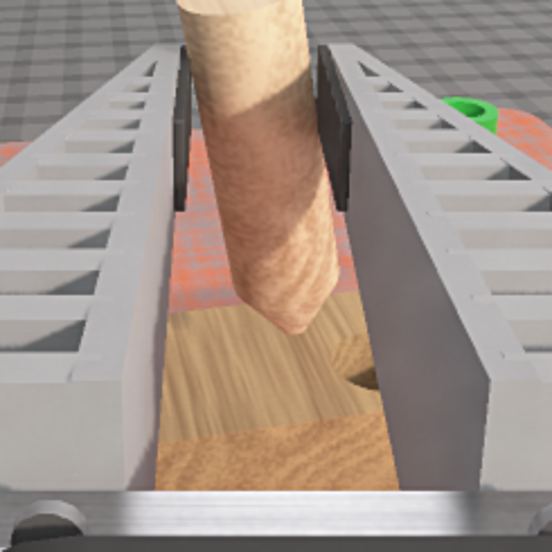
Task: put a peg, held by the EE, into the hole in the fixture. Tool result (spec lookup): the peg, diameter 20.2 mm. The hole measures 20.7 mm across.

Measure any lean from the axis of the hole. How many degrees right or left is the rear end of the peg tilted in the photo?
8° left.
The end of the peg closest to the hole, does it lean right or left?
It leans right.
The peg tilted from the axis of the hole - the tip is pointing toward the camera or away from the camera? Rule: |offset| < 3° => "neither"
away
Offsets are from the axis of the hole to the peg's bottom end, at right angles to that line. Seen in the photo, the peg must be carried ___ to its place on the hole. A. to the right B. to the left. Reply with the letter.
A
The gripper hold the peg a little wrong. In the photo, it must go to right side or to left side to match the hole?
Right side
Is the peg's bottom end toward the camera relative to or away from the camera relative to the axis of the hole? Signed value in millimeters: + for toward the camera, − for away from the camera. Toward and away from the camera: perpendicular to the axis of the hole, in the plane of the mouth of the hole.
19.3
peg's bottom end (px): (293, 324)
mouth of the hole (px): (378, 360)
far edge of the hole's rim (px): (378, 332)
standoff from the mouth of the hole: 20.3 mm
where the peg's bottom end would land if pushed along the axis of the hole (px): (291, 411)
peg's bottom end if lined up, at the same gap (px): (383, 278)
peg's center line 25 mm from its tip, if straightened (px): (297, 209)
